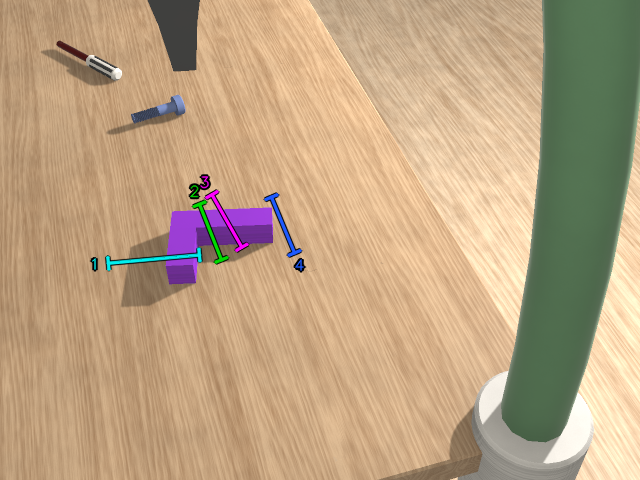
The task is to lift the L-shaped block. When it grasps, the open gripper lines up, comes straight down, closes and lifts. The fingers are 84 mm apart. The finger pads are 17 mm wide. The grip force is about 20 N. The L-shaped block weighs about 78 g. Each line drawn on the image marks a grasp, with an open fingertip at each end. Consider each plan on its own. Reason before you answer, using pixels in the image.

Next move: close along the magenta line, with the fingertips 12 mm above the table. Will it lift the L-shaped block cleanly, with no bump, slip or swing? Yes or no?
Open fingertips: (211, 194) and (241, 247)
Way in: clear.
The fingers overlap it by 12 mm from their tips.
Width at the pads: 28 mm
Once gripped, the pads press on it head-on.
Weight: about 78 g
Center of mass: (209, 236), 23 mm horizontally from the middle of where it's gripped
The pads can hold that.
Answer: Yes

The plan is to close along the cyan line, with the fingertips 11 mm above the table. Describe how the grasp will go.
Open fingertips: (108, 263) and (199, 254)
Way in: clear.
The fingers overlap it by 13 mm from their tips.
Width at the pads: 31 mm
Once gripped, the pads press on it head-on.
Weight: about 78 g
Center of mass: (209, 236), 34 mm horizontally from the middle of where it's gripped
The pads can hold that.
Answer: It's held firmly, and lifts cleanly.

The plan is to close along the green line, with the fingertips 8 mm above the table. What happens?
Open fingertips: (199, 204) and (221, 259)
Way in: clear.
The fingers overlap it by 16 mm from their tips.
Width at the pads: 30 mm
Once gripped, the pads press on it head-on.
Weight: about 78 g
Center of mass: (209, 236), 12 mm horizontally from the middle of where it's gripped
The pads can hold that.
Answer: It's held firmly, and lifts cleanly.
